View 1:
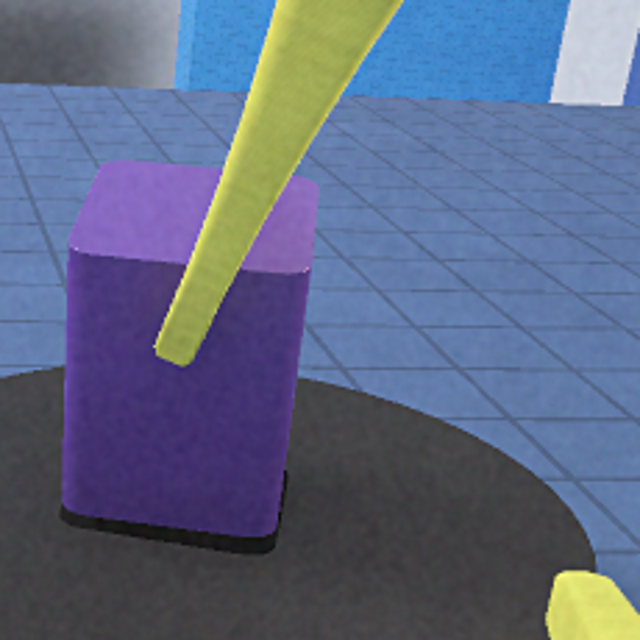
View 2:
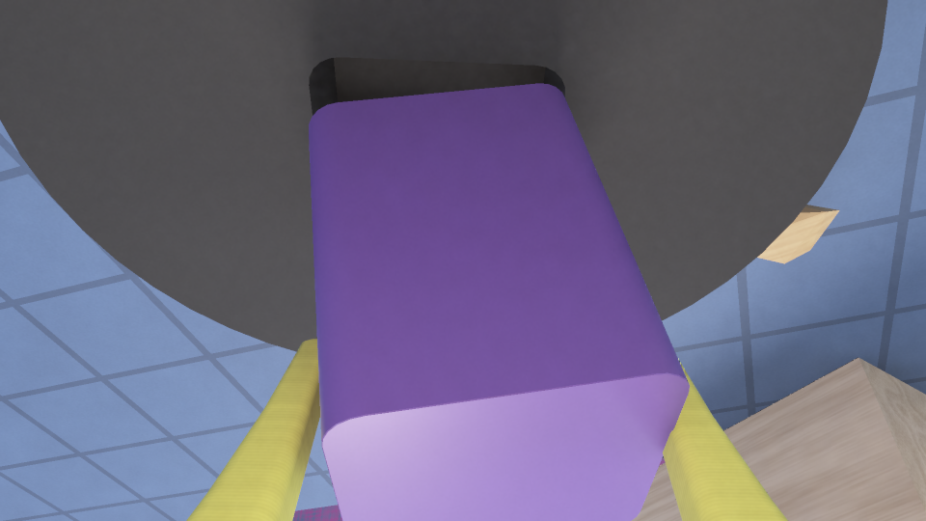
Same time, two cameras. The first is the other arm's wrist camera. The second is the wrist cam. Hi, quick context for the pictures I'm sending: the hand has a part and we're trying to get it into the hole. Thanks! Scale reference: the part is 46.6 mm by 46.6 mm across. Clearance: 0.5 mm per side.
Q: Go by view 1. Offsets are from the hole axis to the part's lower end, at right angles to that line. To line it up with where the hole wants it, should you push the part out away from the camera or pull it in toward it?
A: Push out
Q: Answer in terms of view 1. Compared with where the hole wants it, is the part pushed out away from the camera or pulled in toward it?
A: Pulled in
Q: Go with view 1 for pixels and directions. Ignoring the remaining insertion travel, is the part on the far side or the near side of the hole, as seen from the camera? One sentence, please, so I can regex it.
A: It is on the near side.
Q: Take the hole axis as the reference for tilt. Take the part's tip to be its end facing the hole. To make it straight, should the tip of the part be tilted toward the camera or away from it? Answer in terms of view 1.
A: The tip should be tilted 10° toward the camera.
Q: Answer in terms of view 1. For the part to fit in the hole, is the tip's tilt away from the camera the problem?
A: Yes
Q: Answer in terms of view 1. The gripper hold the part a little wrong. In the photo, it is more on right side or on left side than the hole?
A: Left side
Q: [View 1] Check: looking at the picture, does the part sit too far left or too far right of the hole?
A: Too far left
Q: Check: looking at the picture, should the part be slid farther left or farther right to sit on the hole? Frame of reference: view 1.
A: Farther right
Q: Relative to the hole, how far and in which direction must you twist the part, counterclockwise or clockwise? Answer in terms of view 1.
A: Twist it 3° clockwise.
